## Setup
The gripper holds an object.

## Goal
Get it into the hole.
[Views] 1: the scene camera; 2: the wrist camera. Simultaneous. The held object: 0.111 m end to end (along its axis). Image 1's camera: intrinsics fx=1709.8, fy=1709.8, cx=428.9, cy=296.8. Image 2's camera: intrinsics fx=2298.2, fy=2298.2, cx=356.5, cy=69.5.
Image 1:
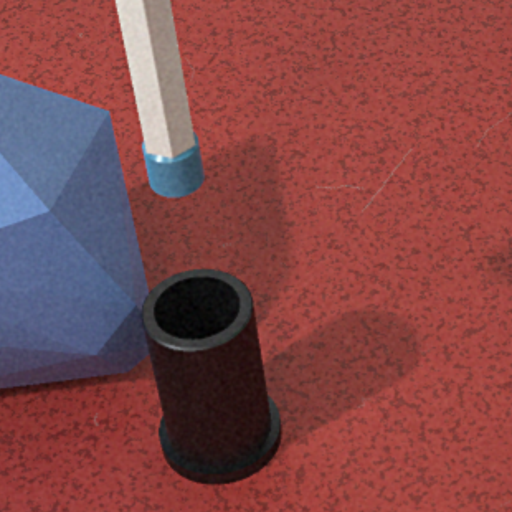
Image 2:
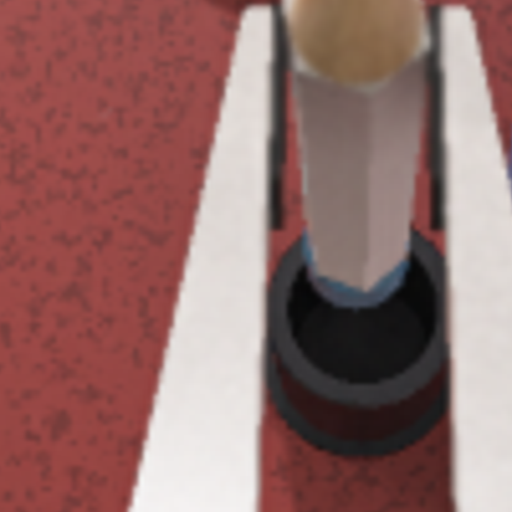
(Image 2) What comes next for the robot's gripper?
It's lined up and straight, so guide it straight in.
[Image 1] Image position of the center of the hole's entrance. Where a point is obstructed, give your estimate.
[196, 307]
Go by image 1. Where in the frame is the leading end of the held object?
[177, 182]
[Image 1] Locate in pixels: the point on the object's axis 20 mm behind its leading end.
[162, 103]
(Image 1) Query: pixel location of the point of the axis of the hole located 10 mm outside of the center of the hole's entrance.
[190, 274]
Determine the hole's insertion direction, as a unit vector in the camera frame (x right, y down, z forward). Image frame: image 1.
[0.03, 0.69, 0.73]
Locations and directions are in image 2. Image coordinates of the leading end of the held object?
[356, 259]
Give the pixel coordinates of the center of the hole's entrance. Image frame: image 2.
[362, 308]
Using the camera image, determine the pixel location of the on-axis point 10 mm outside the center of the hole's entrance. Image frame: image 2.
[363, 294]
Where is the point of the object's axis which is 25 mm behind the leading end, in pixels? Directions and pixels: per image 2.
[356, 211]
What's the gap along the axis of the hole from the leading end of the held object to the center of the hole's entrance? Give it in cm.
3.62 cm
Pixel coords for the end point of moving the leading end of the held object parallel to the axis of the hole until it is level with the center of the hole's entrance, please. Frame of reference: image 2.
[356, 314]
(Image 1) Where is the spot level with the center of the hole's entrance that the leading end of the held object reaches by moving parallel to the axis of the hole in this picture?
[201, 308]
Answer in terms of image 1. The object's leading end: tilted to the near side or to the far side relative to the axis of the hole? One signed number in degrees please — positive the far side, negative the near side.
0.0
